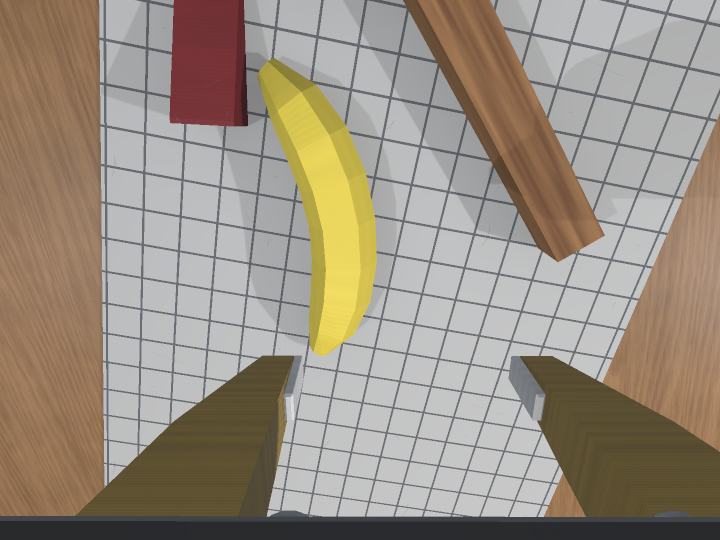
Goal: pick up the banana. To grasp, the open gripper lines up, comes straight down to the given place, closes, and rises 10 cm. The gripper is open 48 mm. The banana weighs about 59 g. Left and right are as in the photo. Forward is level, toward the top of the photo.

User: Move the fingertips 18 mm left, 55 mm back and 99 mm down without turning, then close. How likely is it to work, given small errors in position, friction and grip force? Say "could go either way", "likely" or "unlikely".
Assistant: unlikely
